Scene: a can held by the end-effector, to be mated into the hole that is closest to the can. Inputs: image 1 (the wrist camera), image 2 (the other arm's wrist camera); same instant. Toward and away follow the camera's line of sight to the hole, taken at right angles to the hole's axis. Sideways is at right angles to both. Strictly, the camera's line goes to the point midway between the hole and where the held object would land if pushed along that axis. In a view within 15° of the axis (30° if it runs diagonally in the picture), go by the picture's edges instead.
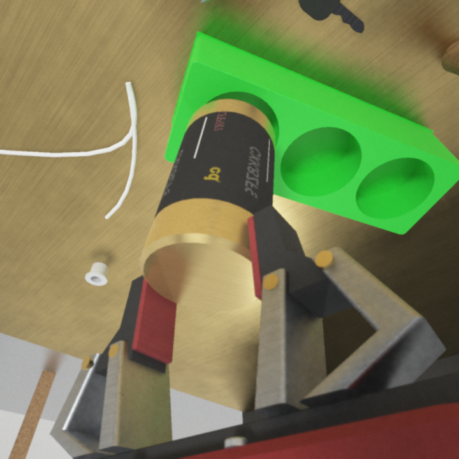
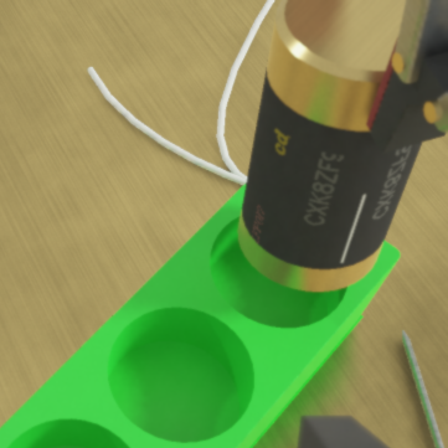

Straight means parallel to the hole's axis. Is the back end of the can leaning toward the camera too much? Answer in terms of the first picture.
No
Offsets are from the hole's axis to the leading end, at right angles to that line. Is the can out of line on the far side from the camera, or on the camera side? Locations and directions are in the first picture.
On the camera side, 5.4 mm.
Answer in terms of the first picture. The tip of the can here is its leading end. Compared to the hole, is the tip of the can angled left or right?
Right.
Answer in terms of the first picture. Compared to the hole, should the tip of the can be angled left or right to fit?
Left.
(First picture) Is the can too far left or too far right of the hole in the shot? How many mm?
Left, 3.2 mm
